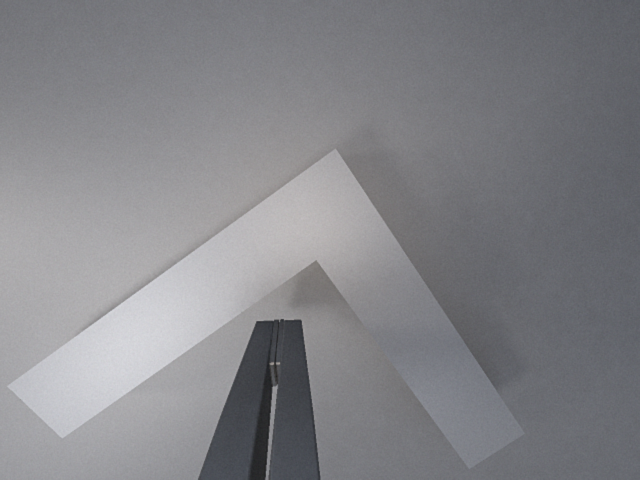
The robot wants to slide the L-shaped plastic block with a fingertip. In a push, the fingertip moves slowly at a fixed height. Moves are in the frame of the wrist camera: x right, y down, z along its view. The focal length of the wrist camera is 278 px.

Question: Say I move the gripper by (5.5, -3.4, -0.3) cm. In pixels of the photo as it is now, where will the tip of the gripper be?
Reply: (430, 236)

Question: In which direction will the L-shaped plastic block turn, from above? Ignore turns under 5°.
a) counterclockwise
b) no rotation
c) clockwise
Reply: b

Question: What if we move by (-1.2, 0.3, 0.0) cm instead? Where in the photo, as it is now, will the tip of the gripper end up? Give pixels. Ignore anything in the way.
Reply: (247, 339)
